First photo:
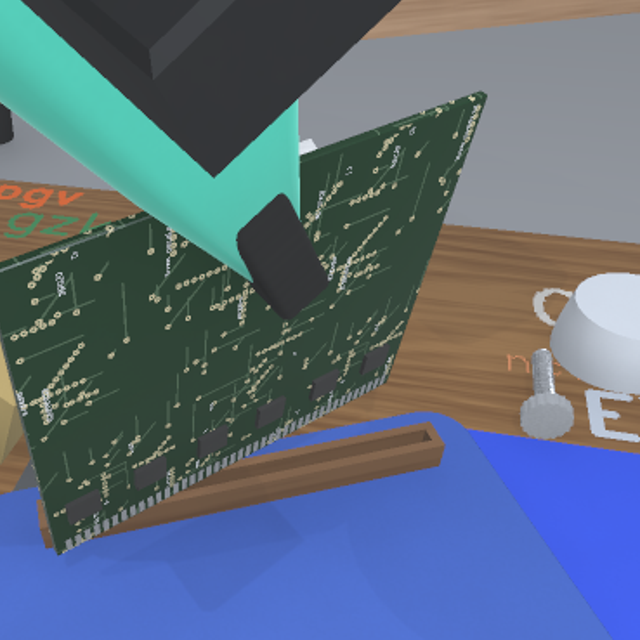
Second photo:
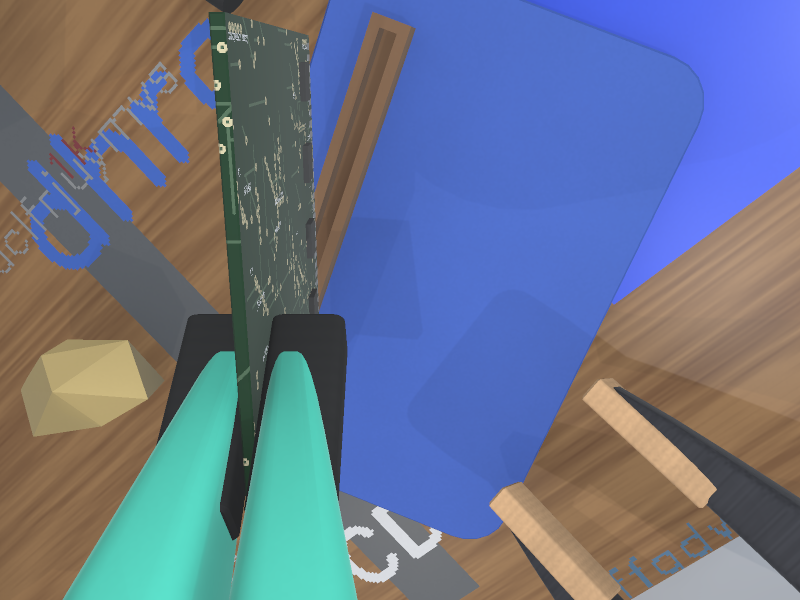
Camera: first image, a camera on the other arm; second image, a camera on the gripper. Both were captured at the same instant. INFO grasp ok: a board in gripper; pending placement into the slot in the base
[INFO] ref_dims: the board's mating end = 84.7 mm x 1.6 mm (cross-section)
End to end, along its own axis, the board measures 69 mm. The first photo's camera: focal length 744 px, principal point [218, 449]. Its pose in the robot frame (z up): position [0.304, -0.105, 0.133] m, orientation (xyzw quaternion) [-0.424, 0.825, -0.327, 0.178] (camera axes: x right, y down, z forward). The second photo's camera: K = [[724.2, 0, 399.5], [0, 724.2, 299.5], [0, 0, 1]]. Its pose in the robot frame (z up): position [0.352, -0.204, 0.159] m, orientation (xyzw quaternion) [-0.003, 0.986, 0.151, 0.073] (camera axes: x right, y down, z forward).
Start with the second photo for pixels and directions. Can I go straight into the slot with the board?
No. Swing the board's back end 8° left, pivoting on its leading end. Twist it 20° clockwise, as seen from its back end. Shift the board 2.6 mm up in the image. Then guide it straight in.
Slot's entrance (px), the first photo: [246, 471]
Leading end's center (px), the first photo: [236, 458]
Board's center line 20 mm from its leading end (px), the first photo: [243, 397]
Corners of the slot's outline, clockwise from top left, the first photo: [48, 505], [424, 429], [431, 440], [50, 518]
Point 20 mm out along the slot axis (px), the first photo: [247, 404]
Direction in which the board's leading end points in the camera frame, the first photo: [-0.05, 0.59, 0.80]
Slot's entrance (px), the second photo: [320, 235]
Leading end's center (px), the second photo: [313, 253]
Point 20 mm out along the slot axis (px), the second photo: [293, 257]
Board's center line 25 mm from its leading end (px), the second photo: [296, 289]
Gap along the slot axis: 5.7 mm
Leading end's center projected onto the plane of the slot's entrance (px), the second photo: [319, 247]
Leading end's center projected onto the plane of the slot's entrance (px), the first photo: [236, 476]

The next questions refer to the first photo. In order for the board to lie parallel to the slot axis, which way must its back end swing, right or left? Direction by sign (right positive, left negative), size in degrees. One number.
-4

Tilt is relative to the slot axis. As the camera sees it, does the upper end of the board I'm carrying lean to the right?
Yes

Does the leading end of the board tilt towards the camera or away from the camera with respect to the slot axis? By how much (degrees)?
7° away
